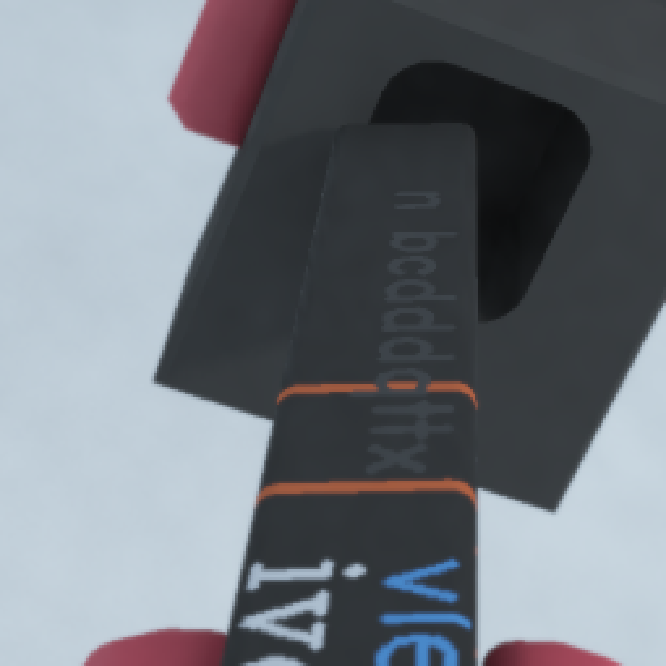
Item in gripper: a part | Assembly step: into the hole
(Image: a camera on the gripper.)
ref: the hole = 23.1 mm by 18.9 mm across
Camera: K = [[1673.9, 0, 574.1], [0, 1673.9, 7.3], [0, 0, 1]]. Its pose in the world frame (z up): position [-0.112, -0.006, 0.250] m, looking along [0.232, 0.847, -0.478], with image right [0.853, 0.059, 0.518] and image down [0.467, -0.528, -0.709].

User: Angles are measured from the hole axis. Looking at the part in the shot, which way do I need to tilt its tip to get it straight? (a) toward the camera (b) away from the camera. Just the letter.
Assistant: a

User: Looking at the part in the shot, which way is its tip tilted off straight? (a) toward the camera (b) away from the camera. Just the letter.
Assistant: b

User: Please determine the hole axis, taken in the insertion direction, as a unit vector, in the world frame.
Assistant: [0.00, 0.98, -0.21]

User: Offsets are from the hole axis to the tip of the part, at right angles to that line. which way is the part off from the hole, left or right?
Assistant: left

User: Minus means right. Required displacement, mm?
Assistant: -4.1 mm

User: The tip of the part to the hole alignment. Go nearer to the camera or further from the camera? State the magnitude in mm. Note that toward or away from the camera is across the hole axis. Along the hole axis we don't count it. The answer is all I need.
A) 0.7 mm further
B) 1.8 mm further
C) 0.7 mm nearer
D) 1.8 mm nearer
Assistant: C

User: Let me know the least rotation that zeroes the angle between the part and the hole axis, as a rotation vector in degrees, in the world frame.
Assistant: [4, 0, 2]

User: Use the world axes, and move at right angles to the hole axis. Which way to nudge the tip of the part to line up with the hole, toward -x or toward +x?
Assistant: +x

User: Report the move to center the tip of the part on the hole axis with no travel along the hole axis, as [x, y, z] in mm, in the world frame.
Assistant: [3.3, 0.5, 2.4]

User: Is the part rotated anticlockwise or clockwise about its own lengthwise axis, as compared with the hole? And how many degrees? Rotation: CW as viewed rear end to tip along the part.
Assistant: 23 degrees anticlockwise

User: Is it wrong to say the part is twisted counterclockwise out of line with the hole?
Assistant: No

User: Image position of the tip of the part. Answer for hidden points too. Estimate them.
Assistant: (407, 207)

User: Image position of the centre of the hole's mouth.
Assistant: (455, 196)

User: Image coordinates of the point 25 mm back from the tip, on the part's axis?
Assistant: (393, 352)

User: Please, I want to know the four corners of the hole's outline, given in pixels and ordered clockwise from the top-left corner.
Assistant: (402, 44), (609, 122), (504, 337), (305, 268)

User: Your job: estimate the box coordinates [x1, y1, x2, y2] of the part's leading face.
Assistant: [343, 127, 469, 285]

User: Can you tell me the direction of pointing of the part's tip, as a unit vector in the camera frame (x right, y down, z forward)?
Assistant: [-0.06, -0.30, 0.95]

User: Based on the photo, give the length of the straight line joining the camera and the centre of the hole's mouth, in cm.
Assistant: 14.6 cm

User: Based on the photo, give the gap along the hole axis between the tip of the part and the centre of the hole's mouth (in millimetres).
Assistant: 1.2

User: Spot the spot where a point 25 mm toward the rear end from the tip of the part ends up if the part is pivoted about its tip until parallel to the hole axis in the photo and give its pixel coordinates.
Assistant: (392, 374)

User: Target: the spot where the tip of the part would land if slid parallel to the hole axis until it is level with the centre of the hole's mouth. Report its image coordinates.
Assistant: (407, 201)
